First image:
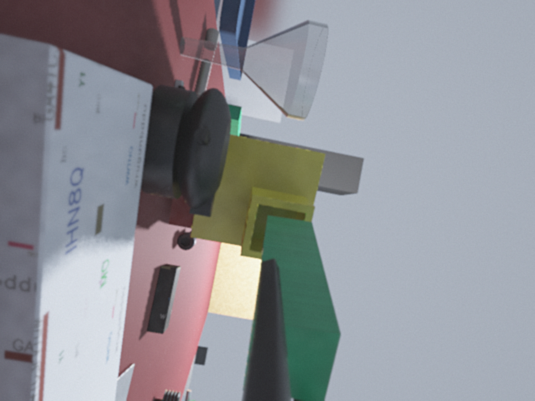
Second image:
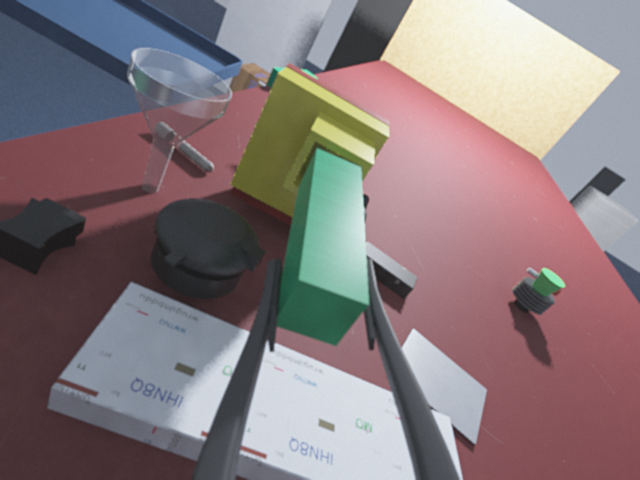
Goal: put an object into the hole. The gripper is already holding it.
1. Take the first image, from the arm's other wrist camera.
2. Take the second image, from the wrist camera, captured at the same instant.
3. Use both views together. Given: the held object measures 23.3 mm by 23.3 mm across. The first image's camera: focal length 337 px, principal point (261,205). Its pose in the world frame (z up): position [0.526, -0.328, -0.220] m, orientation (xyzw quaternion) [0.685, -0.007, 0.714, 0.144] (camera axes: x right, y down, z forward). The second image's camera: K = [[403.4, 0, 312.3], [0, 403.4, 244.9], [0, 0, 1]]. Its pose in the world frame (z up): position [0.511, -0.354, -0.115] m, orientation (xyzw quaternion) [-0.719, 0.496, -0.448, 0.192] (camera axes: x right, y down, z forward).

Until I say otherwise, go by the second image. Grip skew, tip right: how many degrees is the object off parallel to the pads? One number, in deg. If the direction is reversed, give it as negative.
+4
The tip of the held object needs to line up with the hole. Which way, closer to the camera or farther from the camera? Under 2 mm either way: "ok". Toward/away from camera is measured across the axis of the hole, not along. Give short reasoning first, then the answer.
The second image: tip at (328,177), hole at (326,176)
The first image: tip at (286,239), hole at (277,231)
Let g be the gap along the axis, d the offset away from the second image's camera, and s the offset to the right in the second image
s ≈ 1.6 mm
In the second image it looks 0.2 mm out along the axis: 0.39 g + 0.92 d - 0.01 s = 0.2
In the first image it looks 3.5 mm across the axis (right is positive): -0.97 d - 0.25 s = 3.5
Solving: g = 10.0 mm, d = -4.0 mm
=> farther
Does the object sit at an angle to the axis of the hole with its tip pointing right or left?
left
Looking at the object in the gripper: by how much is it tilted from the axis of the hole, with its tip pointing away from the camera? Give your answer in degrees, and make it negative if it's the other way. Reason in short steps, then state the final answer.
Tip at (328,177)
50 mm back along its center line: (324,238)
If it were straight, that would be at (315,226)
The difference has a component of 9.9 px farther from the camera
At about 2.18 px/mm, that's 9.9 / 2.18 = 4.5 mm
Its rear end leans asin(4.5 / 50) = 5° that way, so its tip points closer to the camera
=> -5
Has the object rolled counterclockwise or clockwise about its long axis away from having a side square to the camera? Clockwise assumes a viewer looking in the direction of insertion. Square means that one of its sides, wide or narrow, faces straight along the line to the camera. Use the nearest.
clockwise
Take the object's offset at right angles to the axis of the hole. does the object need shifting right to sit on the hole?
no
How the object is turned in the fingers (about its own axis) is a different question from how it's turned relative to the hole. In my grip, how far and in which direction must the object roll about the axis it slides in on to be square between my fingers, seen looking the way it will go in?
25° counterclockwise
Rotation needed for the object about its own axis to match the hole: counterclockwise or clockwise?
clockwise
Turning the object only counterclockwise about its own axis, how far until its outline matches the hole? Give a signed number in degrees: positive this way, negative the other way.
-3
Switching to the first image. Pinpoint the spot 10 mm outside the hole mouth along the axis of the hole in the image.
(278,236)
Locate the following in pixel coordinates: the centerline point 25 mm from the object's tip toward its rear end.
(286,259)
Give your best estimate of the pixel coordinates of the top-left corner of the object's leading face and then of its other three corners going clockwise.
(267,215), (312,222), (304,262), (261,255)
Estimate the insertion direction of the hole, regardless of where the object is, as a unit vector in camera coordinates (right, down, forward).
[-0.03, -0.18, 0.98]
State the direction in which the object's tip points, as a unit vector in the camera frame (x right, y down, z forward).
[0.06, -0.28, 0.96]
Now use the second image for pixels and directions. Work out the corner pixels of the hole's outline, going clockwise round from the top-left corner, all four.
(315,141), (361,167), (336,207), (292,184)
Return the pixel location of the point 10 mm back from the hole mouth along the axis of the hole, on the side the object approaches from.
(323,183)
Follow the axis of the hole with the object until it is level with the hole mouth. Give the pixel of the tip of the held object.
(331,170)
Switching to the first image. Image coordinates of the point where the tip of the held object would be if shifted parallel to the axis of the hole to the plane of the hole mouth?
(284,234)
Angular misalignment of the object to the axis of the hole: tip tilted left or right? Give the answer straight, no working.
right
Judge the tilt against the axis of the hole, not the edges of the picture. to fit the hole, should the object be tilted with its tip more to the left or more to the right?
left
